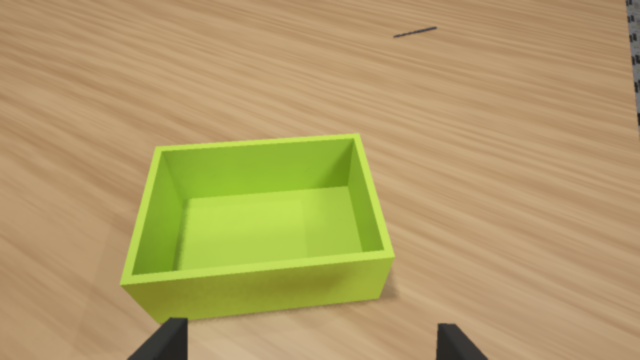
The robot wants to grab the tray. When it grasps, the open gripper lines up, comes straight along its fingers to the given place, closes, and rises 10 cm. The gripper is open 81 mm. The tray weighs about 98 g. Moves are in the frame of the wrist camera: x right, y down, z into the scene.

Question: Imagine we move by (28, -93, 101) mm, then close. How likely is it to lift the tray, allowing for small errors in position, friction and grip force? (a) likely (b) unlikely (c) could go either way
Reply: b

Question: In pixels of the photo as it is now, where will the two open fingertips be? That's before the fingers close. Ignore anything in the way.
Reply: (295, 117) and (426, 120)

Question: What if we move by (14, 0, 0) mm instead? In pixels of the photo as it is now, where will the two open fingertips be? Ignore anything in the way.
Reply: (229, 346) and (477, 351)

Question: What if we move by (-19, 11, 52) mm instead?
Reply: (191, 317) and (360, 321)

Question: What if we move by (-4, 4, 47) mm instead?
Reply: (217, 305) and (392, 309)
